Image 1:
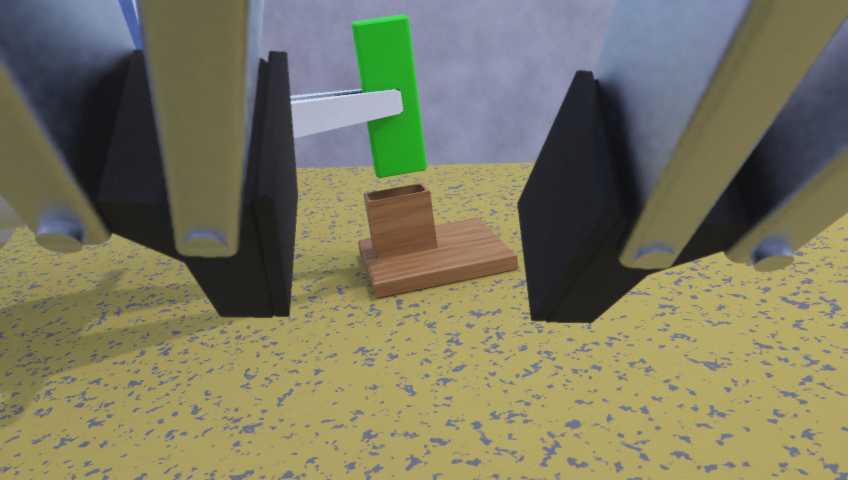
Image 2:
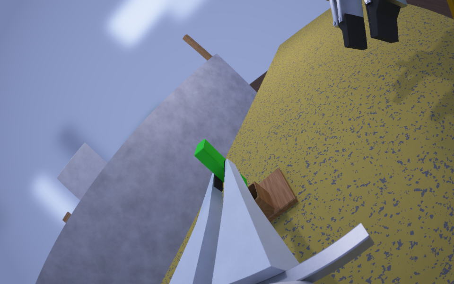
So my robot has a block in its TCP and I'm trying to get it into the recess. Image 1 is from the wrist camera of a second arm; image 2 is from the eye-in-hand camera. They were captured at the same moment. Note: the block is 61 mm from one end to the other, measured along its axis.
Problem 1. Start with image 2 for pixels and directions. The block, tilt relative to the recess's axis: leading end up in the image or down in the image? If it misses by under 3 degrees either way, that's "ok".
down
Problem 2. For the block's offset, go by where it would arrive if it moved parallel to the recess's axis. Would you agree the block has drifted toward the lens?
No
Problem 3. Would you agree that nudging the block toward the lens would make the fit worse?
No
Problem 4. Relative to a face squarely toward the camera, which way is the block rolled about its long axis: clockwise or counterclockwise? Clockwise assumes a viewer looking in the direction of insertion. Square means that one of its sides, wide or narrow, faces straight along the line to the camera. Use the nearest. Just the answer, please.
clockwise
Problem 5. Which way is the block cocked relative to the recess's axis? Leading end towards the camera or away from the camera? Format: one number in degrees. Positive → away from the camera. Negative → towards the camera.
+2
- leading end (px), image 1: (400, 170)
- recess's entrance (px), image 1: (396, 192)
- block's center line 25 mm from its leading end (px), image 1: (392, 112)
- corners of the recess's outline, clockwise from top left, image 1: (366, 193), (420, 183), (426, 190), (370, 201)
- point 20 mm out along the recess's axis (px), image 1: (388, 145)
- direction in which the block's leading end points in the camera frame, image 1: [0.12, 0.90, 0.41]
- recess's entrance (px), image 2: (250, 193)
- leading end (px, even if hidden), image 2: (243, 187)
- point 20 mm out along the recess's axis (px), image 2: (237, 182)
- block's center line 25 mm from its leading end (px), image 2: (226, 172)
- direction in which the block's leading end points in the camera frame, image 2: [0.66, 0.68, 0.30]
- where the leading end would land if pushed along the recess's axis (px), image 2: (249, 192)
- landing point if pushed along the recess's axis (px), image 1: (403, 189)
